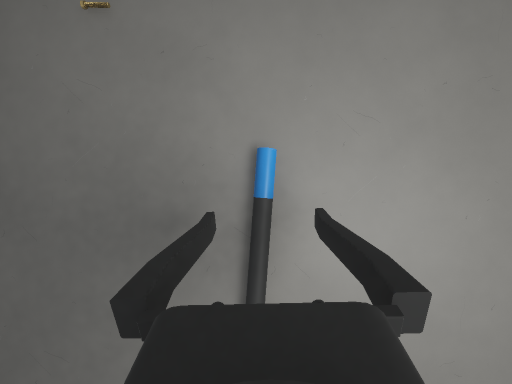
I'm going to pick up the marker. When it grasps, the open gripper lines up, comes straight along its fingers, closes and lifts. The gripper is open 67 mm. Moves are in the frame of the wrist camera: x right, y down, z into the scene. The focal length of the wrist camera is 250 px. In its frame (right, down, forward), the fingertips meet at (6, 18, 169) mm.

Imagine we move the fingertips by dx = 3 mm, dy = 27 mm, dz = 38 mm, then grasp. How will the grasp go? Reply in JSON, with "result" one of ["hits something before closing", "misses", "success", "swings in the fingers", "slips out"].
{"result": "success"}
